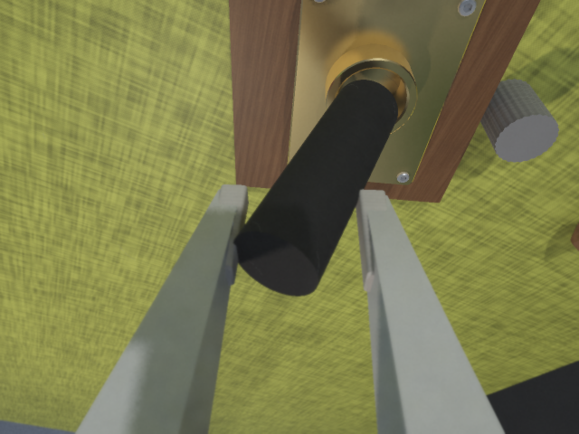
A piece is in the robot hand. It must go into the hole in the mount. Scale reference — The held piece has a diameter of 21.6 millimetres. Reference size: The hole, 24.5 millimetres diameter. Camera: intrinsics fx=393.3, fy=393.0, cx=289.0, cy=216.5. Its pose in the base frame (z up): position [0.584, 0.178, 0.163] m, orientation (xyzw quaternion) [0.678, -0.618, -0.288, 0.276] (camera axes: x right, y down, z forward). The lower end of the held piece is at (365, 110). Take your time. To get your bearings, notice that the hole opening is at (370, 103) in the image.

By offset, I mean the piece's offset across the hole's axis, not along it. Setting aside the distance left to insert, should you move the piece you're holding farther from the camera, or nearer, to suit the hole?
Farther
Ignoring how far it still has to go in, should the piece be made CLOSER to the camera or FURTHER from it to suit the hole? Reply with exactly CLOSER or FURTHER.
FURTHER
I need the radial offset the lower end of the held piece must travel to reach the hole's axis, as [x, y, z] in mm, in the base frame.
[-0.3, -2.3, 0.0]
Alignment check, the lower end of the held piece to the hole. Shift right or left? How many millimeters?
Right, 2.1 mm
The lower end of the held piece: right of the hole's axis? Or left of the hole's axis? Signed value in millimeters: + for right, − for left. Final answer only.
-2.1
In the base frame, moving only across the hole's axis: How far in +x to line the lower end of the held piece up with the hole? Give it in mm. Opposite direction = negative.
-0.3
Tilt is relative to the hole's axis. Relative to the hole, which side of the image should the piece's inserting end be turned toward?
Left
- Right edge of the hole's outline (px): (407, 95)
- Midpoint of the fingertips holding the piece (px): (302, 196)
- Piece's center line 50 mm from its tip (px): (308, 206)
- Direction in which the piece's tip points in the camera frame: [0.41, -0.67, 0.62]
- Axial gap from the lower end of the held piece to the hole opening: 5.5 mm
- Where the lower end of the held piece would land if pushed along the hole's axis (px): (364, 101)
